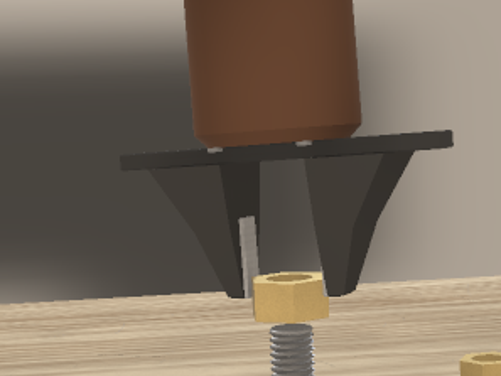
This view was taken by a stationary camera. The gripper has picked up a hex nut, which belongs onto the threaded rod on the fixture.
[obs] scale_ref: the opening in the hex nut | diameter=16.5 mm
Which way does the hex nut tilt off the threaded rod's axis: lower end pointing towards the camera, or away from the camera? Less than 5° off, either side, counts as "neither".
neither
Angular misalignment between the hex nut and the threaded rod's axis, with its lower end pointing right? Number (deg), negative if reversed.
0
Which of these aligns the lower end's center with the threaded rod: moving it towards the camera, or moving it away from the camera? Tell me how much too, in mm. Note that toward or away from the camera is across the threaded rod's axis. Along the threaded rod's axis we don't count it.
Unclear from this view: somewhere between 8.0 mm towards and 6.0 mm away. I'd look again from closer, or from another side.
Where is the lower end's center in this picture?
(290, 316)
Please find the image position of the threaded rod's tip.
(291, 327)
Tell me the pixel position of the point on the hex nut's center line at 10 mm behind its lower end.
(289, 287)
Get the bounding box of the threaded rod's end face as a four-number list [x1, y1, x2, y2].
[270, 323, 311, 331]
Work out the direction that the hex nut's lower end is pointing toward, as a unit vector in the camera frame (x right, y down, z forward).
[0.04, 1.00, 0.03]
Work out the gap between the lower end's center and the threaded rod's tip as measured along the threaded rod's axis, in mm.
4.0 mm
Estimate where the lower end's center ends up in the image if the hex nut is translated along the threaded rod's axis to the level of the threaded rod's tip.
(291, 327)
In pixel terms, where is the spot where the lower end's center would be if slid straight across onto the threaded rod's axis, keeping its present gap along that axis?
(290, 316)
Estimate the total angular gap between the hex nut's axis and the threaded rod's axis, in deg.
0°
